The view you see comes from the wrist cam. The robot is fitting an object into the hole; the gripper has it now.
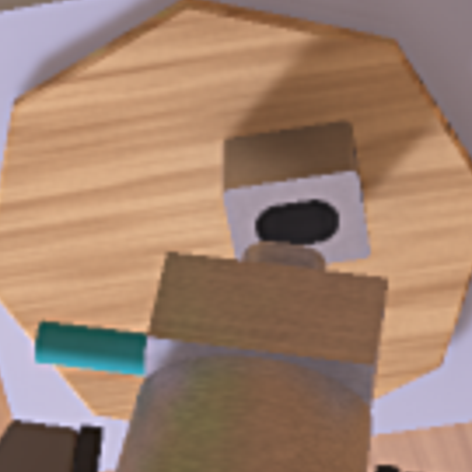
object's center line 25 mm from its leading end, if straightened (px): (292, 431)
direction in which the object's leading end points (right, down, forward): [0.22, -0.57, 0.79]
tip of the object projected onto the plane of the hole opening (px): (278, 151)
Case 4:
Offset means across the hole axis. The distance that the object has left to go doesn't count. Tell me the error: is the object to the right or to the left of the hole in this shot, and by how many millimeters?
To the left, 1.4 millimeters
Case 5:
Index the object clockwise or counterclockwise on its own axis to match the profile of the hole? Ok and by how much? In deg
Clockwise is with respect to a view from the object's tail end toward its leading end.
counterclockwise, 13°
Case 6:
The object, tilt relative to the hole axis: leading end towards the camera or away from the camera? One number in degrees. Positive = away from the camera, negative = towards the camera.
1
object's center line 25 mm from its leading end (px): (251, 427)
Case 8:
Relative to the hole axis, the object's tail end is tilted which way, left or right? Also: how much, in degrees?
left, 7°
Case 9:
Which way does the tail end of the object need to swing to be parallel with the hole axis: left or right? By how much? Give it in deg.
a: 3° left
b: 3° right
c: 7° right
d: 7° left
c
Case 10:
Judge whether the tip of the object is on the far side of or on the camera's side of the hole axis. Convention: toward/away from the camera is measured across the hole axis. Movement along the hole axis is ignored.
camera's side
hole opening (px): (297, 224)
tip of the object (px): (284, 263)
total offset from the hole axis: 8.5 mm
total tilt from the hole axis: 7°
